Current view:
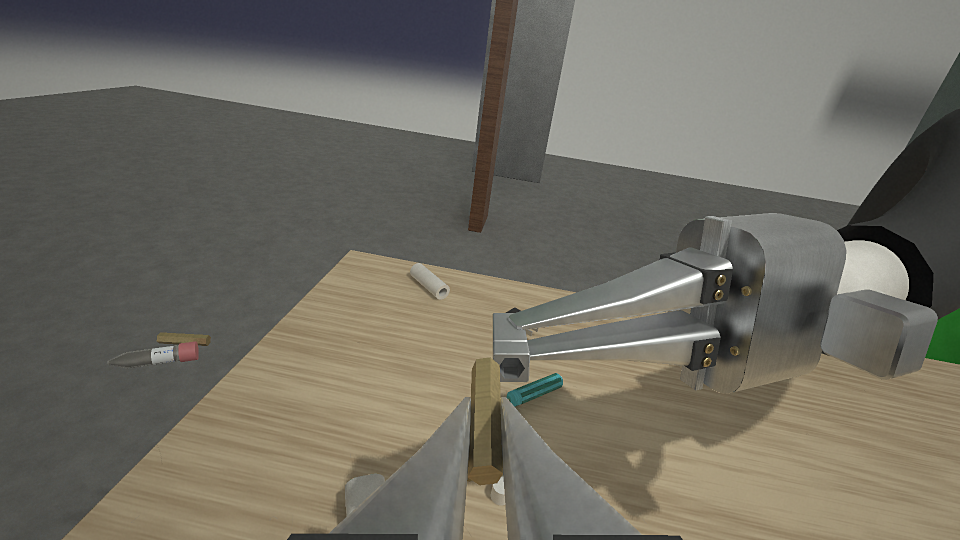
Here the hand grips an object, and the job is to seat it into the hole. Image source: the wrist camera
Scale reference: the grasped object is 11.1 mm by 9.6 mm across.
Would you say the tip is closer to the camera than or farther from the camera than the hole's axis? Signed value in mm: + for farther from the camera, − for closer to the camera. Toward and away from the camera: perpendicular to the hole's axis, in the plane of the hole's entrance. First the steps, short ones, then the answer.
Tip at (485, 367), hole at (511, 368)
Gap along the axis ≈ 11.5 mm
Pushed straight in, it lands at (485, 352)
Its miss has a component of 16.7 px closer to the camera
Scale that way ≈ 2.13 px/mm
Offset = 16.7 / 2.13 = 7.8 mm
Final answer: -7.8
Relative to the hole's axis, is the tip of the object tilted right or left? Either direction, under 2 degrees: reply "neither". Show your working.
Tip at (485, 367)
30 mm back along its center line: (485, 432)
If it were straight, that would be at (485, 415)
The difference has a component of 0.7 px left
At about 3.03 px/mm, that's 0.7 / 3.03 = 0.2 mm
Its rear end leans asin(0.2 / 30) = 0° that way
Final answer: neither
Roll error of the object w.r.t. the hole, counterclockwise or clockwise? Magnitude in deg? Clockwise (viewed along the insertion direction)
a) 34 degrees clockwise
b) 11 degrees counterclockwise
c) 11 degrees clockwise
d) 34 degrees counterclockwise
b
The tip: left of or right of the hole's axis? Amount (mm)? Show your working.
Tip at (485, 367), hole at (511, 368)
Gap along the axis ≈ 11.5 mm
Pushed straight in, it lands at (485, 352)
Its miss has a component of 24.8 px left
Scale that way ≈ 2.4 px/mm
Offset = 24.8 / 2.4 = 10.3 mm
Final answer: Left, 10.3 mm
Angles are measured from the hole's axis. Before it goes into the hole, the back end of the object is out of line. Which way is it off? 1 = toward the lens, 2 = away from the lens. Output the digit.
2
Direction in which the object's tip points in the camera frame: [0.00, -0.54, 0.84]
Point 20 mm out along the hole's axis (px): (513, 396)
